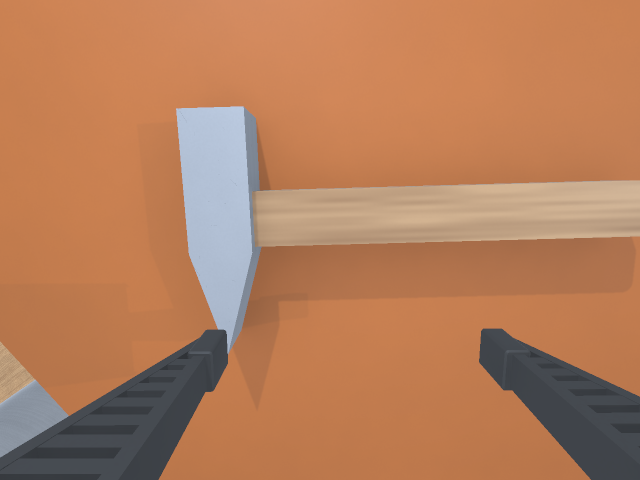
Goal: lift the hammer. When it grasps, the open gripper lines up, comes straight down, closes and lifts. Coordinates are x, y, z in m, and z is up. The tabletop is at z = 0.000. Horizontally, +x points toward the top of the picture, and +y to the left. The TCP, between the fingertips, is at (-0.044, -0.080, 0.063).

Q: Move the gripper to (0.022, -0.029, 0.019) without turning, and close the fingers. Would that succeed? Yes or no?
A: Yes

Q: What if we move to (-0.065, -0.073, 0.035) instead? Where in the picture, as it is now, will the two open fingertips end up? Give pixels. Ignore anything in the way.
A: (229, 366) and (428, 365)

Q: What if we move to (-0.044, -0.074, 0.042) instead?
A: (225, 322) and (439, 321)

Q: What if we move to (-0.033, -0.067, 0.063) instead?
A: (184, 315) and (439, 314)

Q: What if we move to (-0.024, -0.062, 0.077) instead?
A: (147, 302) and (441, 301)

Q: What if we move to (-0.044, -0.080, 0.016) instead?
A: (254, 300) and (434, 299)
